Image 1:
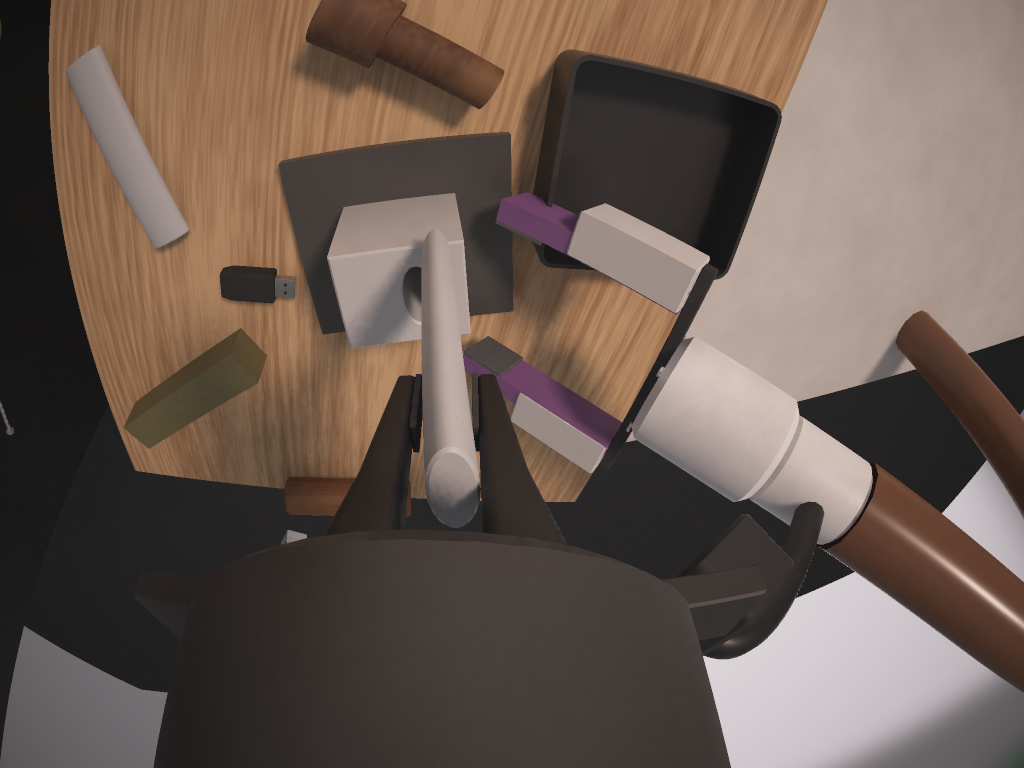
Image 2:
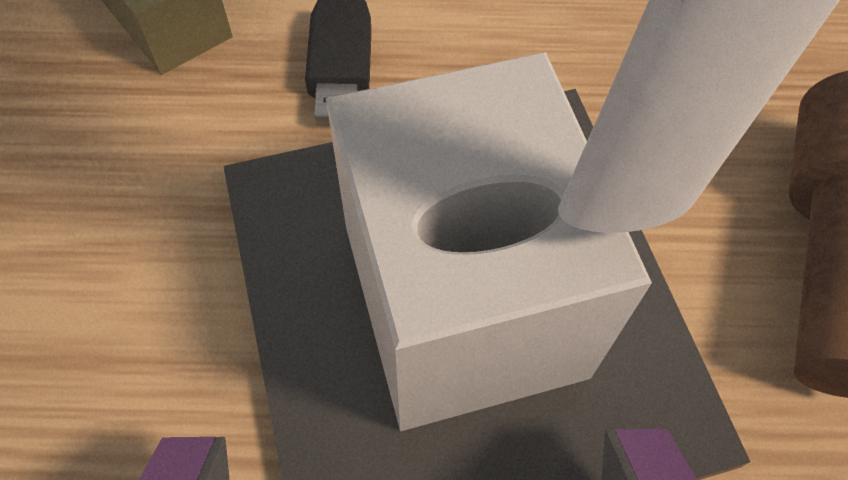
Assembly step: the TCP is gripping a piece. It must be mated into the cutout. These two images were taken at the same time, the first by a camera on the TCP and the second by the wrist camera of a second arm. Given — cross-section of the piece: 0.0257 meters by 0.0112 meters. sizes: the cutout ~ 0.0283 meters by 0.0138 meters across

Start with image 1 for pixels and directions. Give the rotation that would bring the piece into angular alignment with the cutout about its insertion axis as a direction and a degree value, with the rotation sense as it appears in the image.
anticlockwise 3 deg
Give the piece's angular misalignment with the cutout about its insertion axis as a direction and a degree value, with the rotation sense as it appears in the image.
clockwise 3 deg
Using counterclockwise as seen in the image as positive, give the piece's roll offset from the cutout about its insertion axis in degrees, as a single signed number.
-3
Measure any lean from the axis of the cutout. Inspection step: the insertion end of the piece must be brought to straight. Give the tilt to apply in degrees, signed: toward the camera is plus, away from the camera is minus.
4°
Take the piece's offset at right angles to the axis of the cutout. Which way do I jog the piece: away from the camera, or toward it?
away
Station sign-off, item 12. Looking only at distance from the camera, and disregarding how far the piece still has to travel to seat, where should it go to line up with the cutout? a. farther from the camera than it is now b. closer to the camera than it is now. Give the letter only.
a
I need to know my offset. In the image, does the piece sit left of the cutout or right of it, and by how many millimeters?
Right of it, 8 mm
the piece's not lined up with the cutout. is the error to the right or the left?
to the right
